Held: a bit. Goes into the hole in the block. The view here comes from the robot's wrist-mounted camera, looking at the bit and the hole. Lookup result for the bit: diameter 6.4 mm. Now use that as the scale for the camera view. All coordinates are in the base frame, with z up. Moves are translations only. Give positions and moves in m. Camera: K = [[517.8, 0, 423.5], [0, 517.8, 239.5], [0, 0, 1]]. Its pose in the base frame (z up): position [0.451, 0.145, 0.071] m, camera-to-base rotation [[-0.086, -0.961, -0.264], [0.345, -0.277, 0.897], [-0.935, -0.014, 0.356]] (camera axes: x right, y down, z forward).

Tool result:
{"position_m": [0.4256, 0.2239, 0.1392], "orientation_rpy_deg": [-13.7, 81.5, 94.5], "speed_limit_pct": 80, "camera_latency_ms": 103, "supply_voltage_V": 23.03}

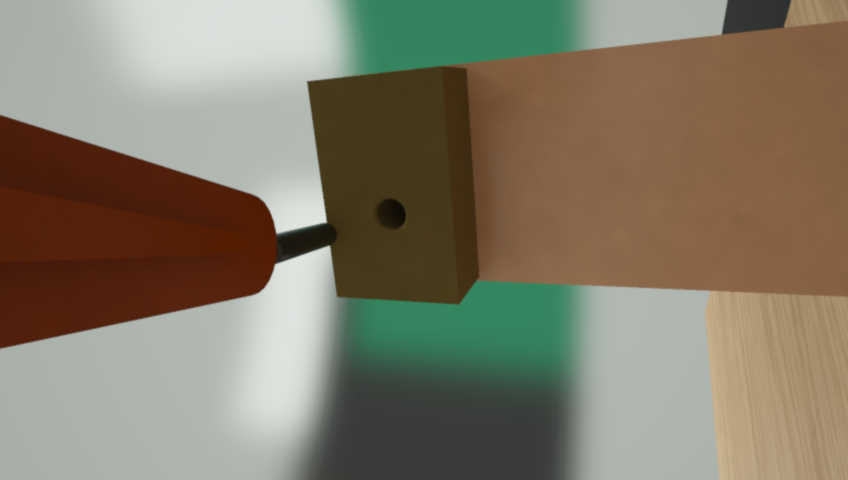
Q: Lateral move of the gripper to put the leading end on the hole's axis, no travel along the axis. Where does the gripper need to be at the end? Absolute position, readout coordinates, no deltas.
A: [0.4306, 0.2239, 0.1203]
